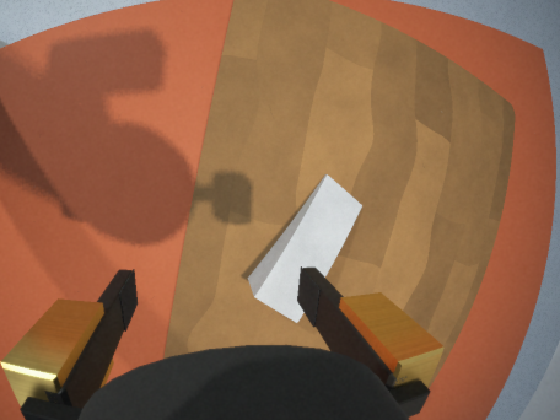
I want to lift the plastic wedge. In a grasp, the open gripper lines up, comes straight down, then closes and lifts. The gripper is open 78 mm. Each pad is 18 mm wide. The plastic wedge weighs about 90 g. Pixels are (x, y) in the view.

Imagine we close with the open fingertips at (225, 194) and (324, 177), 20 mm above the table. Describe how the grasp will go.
The fingers miss it, and close on air.
